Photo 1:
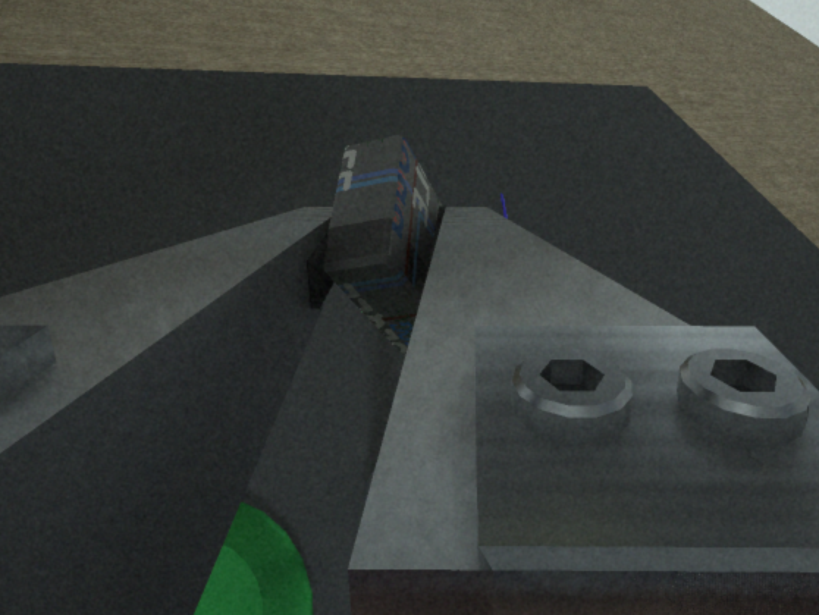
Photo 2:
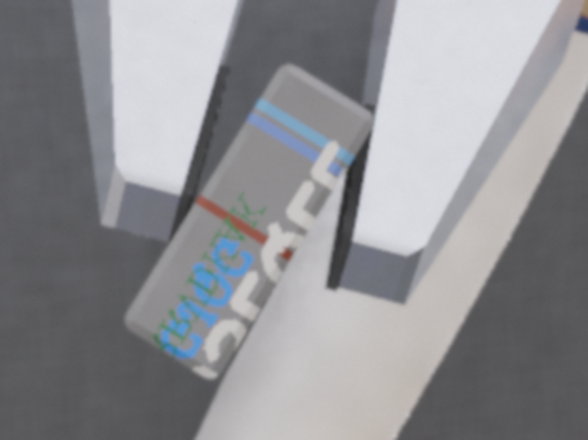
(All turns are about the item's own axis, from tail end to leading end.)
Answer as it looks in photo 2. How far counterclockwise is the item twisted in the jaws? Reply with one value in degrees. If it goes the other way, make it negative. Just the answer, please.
-16.9

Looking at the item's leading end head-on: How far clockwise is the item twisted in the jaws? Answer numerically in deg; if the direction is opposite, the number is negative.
16.9

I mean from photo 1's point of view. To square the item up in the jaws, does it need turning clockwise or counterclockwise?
Clockwise

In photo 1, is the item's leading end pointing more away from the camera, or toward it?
Away
